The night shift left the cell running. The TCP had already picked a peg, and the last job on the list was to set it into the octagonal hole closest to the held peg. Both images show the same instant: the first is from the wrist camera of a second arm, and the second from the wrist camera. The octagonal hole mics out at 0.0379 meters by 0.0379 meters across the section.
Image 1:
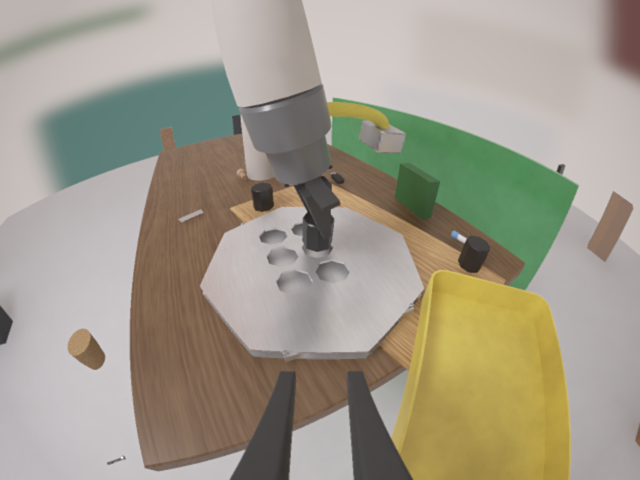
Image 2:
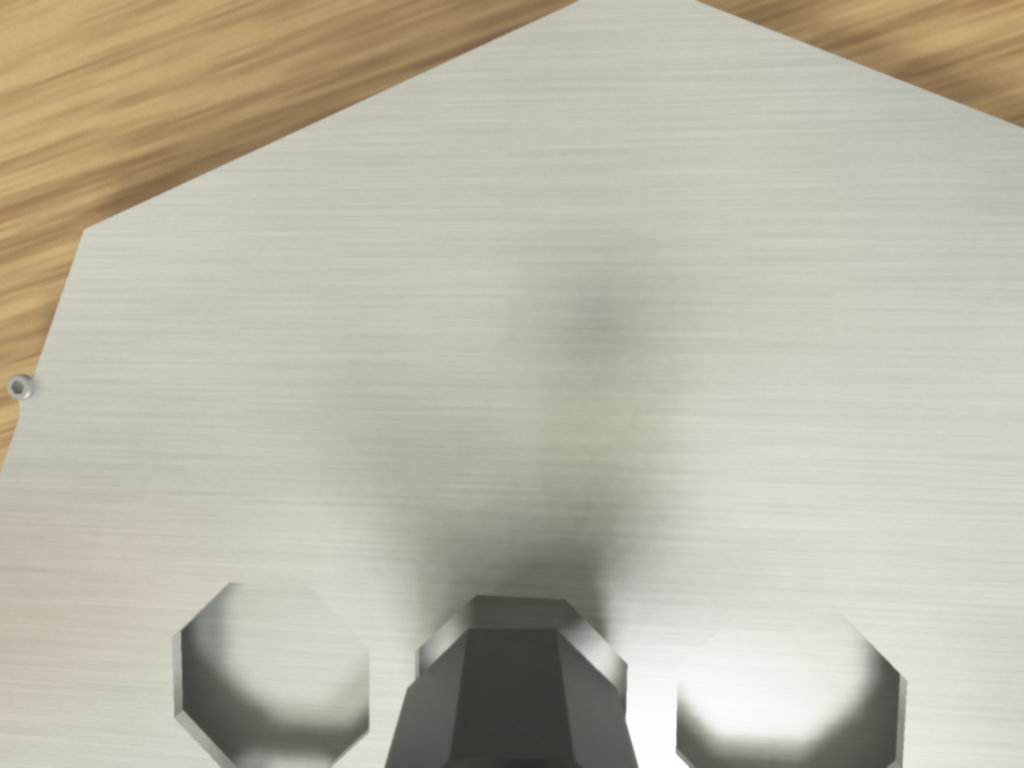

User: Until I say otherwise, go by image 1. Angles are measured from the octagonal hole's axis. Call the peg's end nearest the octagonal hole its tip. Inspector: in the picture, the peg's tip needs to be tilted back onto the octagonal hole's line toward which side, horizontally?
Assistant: Right
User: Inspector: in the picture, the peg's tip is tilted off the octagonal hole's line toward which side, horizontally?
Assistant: Left
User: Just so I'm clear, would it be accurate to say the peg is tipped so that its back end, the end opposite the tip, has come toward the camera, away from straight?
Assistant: Yes
